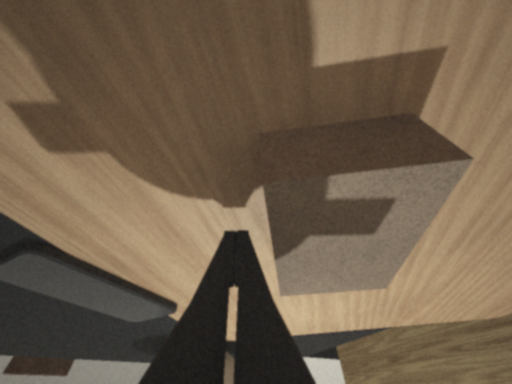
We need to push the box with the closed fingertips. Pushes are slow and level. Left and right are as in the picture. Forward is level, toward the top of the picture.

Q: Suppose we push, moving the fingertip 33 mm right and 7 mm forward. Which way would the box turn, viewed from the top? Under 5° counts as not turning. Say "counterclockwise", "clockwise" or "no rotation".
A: no rotation
